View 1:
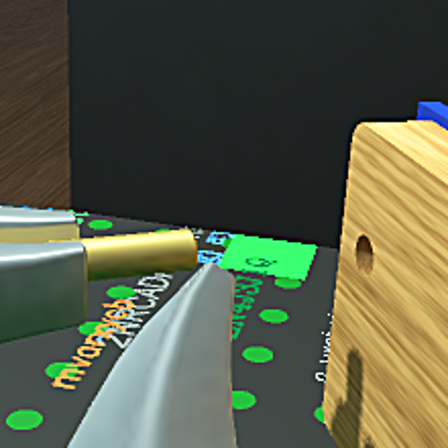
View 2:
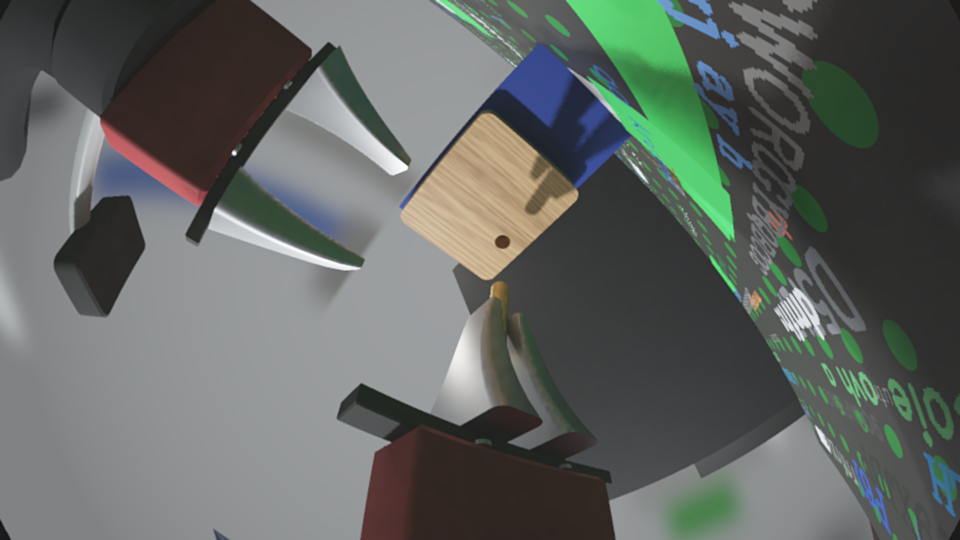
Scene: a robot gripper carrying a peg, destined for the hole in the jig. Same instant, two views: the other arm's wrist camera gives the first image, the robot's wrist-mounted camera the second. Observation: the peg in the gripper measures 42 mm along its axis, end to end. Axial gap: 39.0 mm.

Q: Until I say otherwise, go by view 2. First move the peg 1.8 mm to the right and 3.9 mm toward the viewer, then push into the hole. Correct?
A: No. Tilt the peg's rear end 2.8° to the right and 2.3° away from the viewer, pivoting on its tip. Then make that move, and push it straight in.
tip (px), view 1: (192, 249)
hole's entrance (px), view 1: (364, 255)
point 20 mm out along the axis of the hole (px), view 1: (279, 262)
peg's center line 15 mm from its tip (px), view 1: (121, 256)
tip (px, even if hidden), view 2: (500, 287)
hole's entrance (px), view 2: (502, 242)
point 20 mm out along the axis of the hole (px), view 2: (503, 260)
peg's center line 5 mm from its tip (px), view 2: (499, 293)
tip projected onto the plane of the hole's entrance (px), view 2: (499, 248)
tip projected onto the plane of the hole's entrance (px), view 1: (363, 236)
